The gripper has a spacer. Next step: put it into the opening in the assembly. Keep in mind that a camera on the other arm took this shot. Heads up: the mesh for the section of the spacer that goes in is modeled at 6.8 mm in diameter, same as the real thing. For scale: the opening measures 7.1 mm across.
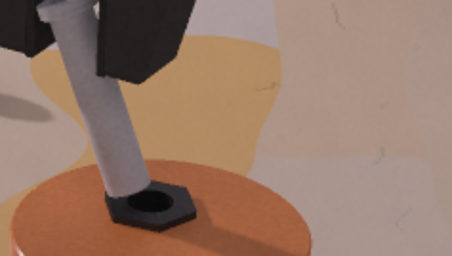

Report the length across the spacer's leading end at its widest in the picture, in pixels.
45
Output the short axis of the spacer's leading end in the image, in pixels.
14
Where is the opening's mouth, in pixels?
(150, 201)
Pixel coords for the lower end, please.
(129, 187)
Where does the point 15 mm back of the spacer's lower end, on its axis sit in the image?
(99, 96)
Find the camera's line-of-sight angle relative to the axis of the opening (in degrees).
61
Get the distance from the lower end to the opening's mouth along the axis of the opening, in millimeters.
2
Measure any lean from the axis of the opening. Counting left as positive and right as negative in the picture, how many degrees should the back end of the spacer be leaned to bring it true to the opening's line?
-20°
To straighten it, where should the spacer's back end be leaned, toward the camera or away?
It should be leaned toward the camera.
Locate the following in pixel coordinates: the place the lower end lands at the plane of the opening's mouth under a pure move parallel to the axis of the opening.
(128, 201)
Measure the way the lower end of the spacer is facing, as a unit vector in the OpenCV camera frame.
[0.34, 0.89, 0.30]
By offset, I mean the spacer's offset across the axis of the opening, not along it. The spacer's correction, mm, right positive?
3 mm
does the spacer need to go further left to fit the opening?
no
